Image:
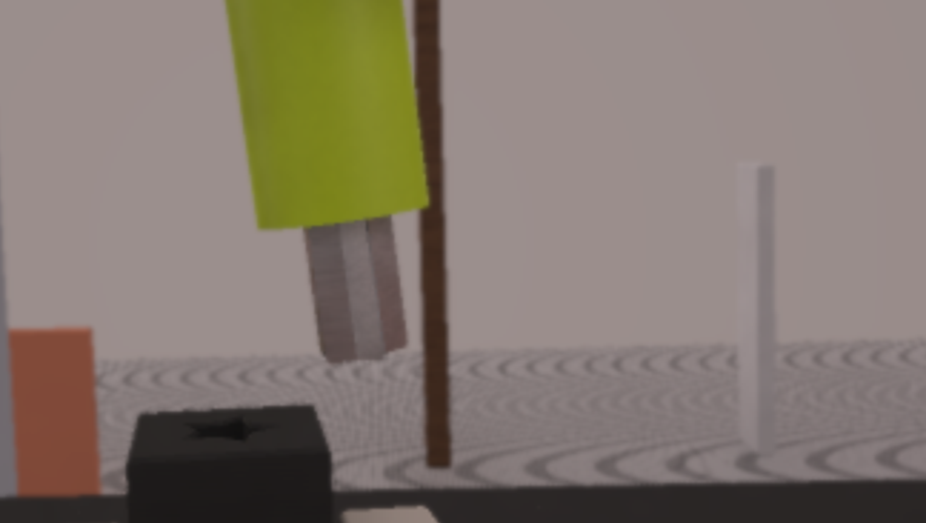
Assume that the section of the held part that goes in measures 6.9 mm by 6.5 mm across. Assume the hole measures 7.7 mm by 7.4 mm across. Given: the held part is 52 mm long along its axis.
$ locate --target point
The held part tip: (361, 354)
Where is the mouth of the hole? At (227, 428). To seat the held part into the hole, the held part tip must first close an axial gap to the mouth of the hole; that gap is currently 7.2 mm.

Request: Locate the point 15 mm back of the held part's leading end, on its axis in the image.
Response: (335, 156)
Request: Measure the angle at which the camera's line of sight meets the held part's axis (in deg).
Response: 78.6
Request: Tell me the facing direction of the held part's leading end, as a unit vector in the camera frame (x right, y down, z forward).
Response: [0.14, 0.99, 0.10]
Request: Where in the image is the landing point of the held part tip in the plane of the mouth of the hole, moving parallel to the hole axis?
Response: (364, 447)
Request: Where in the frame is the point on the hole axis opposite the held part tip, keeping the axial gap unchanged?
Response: (223, 341)
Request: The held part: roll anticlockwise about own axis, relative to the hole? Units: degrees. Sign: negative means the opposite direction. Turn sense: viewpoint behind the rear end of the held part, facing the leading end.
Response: 1.4
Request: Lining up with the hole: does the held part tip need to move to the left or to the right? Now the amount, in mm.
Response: 10.8 mm left
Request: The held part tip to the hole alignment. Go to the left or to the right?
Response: left
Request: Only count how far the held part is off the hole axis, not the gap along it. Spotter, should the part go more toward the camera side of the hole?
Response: No
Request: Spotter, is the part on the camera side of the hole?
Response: Yes
